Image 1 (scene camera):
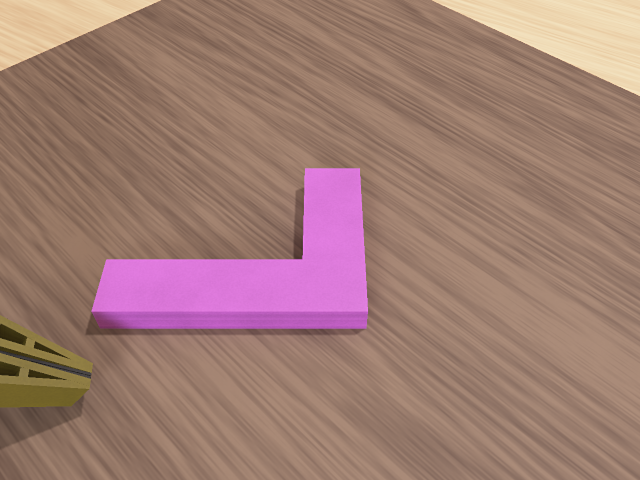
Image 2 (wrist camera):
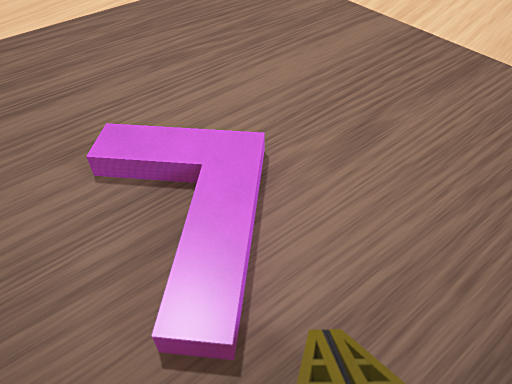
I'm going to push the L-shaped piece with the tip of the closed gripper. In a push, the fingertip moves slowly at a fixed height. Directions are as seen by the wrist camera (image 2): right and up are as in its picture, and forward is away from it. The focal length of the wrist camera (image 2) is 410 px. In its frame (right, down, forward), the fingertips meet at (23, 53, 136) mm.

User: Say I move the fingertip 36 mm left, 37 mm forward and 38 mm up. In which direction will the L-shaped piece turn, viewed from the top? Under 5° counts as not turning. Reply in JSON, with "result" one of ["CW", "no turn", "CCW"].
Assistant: {"result": "CW"}

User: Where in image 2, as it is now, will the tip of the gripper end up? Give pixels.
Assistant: (223, 227)
